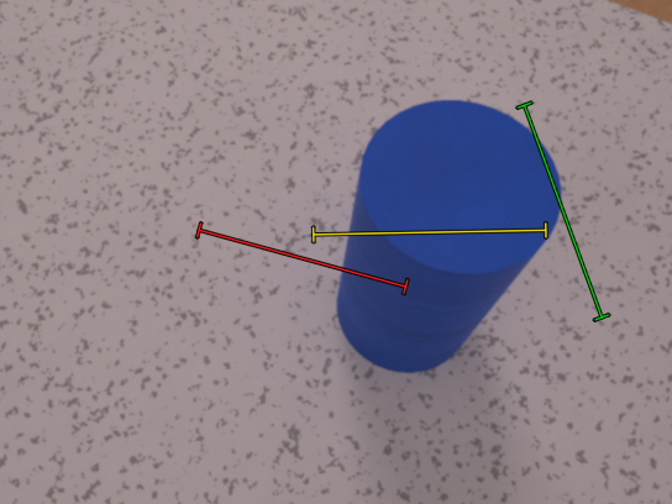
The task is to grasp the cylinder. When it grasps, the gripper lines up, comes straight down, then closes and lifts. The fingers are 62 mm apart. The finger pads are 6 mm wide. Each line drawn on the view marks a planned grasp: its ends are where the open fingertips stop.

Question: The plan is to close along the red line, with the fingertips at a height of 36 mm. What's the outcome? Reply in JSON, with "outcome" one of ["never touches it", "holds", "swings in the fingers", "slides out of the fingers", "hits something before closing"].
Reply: {"outcome": "hits something before closing"}
